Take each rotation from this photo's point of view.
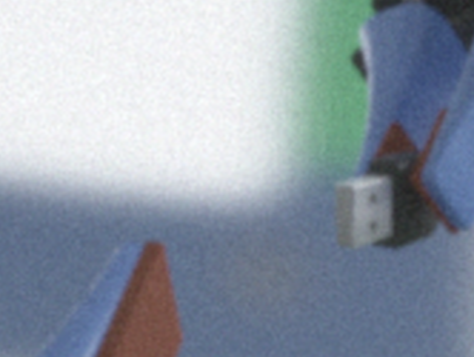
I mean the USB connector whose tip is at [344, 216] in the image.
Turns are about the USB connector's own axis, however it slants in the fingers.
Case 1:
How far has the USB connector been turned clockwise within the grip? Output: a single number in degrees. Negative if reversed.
16
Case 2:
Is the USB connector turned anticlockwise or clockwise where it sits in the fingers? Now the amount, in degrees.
Clockwise, 16 degrees
